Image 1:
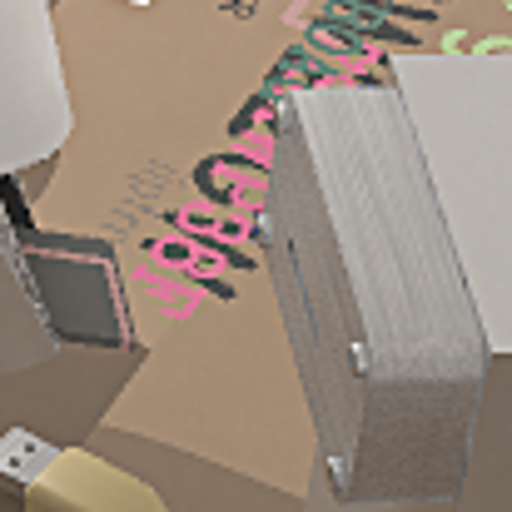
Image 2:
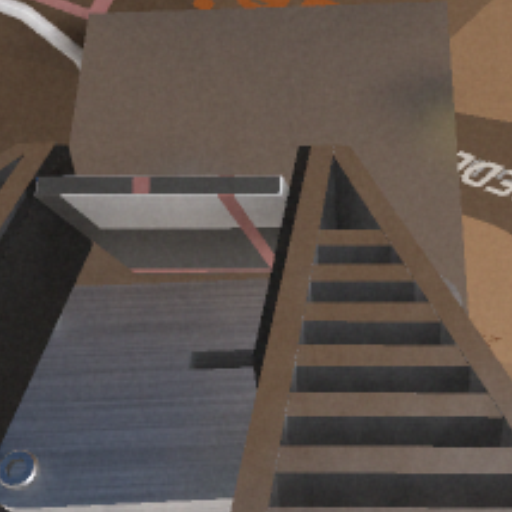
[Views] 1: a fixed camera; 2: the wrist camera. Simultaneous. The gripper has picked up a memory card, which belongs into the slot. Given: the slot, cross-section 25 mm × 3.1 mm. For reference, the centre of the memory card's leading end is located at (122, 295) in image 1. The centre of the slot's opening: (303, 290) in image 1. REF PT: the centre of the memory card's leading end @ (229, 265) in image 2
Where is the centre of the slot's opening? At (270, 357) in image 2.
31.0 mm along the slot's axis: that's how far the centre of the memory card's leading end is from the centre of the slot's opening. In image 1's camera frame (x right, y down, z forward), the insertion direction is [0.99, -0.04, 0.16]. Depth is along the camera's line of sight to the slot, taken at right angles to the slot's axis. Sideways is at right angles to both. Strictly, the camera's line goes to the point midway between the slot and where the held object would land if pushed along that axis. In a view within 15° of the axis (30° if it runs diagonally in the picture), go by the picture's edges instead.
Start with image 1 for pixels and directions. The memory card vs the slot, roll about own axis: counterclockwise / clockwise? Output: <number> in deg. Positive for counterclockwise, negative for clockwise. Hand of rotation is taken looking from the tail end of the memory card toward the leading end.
-3
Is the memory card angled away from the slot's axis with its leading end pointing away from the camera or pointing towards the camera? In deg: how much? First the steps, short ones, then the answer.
If it were straight, the memory card would be seen about 79° from end-on
It's seen about 68° from end-on
Its tail end leans 79 - 68 = 11° towards the camera, so its leading end points away from the camera
So: Away, 11 degrees
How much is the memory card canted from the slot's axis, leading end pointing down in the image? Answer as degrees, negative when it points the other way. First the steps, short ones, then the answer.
Leading end at (122, 295)
10 mm back along its center line: (66, 287)
If it were straight, that would be at (63, 297)
The difference has a component of 10.1 px up in the image
At about 6.08 px/mm, that's 10.1 / 6.08 = 1.7 mm
Its tail end leans asin(1.7 / 10) = 10° that way, so its leading end points down in the image
So: 10
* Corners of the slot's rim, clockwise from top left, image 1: (290, 234), (319, 332), (316, 346), (287, 248)
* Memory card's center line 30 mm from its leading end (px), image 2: (163, 192)
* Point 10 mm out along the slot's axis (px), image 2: (260, 330)
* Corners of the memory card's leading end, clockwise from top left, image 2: (136, 257), (324, 257), (323, 273), (135, 273)
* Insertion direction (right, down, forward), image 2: [-0.01, 0.47, 0.88]
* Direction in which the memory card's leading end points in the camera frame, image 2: [0.02, 0.24, 0.97]
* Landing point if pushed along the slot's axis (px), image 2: (265, 361)
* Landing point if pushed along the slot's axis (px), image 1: (304, 289)
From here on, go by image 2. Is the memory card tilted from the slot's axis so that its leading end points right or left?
Right
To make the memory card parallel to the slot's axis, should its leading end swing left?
Yes
